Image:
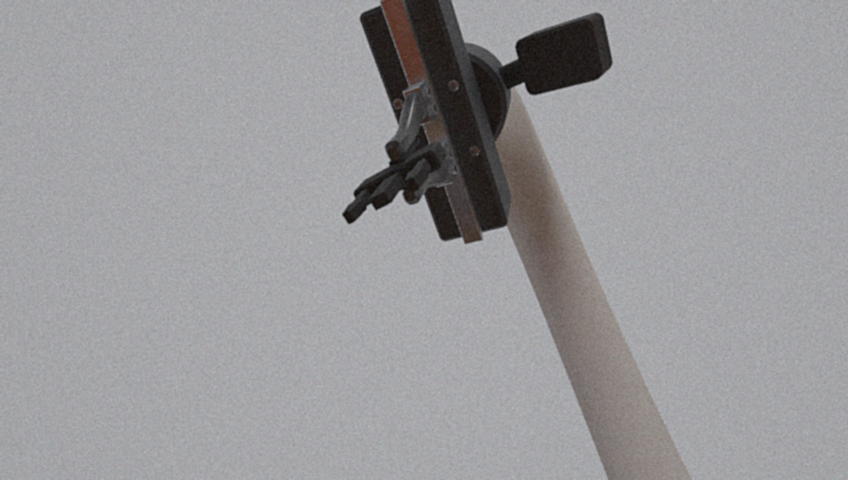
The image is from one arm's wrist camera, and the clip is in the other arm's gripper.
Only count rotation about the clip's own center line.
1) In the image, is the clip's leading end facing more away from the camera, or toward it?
toward
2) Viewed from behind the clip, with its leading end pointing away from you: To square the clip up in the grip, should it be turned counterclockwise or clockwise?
counterclockwise
